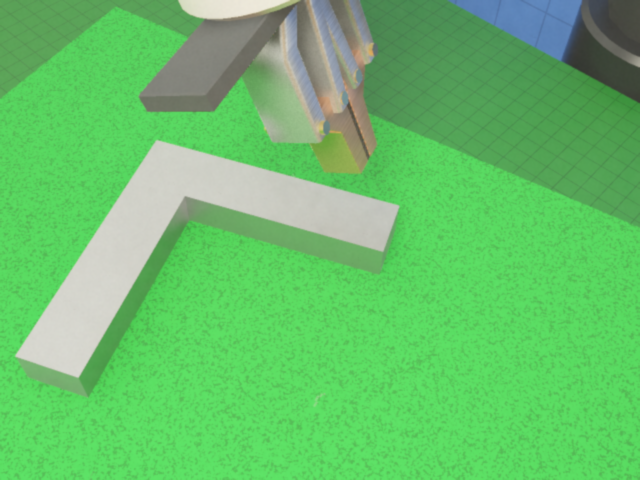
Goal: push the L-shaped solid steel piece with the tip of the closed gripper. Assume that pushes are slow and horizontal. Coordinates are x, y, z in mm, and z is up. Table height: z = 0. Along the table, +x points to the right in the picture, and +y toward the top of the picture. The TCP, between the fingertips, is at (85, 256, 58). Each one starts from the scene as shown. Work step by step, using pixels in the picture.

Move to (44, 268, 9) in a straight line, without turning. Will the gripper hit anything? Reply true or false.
Path of the gripper's tip: (350, 157) to (247, 215)
Height above the table: 58 mm to 9 mm
After 52 mm, a finger hits the L-shaped solid steel piece at (259, 191).
Answer: true

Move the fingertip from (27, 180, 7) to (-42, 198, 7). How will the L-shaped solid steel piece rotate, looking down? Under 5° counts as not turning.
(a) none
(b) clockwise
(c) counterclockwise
Center of mass: (199, 237)
Path: (184, 411) to (1, 362)
Looking along the push, its line passes 73 mm left of the center of mass.
Pushing on the left turns it clockwise.
Answer: b

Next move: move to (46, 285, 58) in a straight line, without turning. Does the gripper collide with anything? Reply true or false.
Path of the gripper's tip: (350, 157) to (246, 100)
Height above the table: 58 mm to 58 mm
Nothing is in the way.
Answer: false

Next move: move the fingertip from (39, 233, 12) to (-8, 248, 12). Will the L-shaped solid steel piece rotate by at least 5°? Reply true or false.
Center of mass: (199, 237)
Path: (227, 280) to (114, 246)
Looking along the push, its line passes 18 mm left of the center of mass.
Pushing on the left turns it clockwise.
Answer: true

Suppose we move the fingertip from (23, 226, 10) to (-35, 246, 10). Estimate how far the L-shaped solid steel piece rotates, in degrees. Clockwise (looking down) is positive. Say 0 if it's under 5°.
Center of mass: (199, 237)
Path: (187, 297) to (46, 253)
Looking along the push, its line passes 29 mm left of the center of mass.
Pushing on the left turns it clockwise.
Answer: 24
